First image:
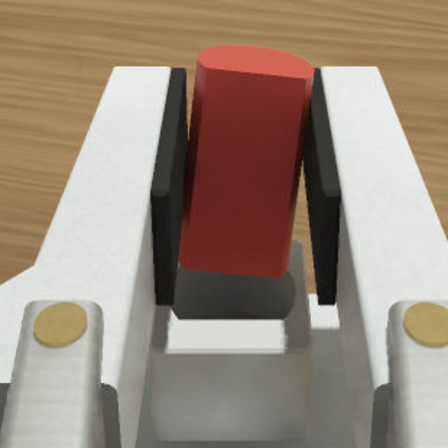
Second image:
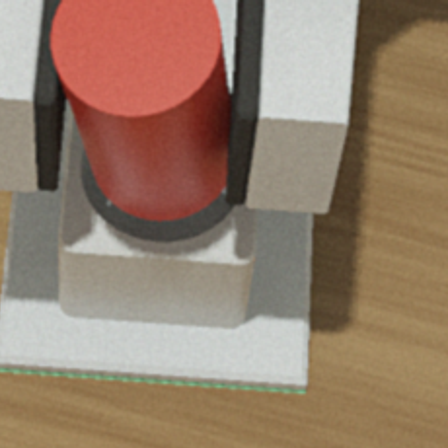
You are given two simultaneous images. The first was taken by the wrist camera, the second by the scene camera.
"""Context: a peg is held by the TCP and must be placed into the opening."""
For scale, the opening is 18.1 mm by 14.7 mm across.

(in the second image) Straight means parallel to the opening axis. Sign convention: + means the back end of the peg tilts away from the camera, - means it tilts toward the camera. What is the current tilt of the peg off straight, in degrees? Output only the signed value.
-11
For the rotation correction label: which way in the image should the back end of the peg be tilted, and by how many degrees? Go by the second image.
Right, 7°
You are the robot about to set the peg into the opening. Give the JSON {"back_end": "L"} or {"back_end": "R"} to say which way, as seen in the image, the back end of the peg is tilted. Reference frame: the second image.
{"back_end": "L"}
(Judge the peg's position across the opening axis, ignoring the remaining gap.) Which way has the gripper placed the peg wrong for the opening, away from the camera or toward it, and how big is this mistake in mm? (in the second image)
Toward the camera, 0.8 mm.
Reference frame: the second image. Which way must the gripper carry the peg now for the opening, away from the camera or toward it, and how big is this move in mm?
Away from the camera, 0.8 mm.
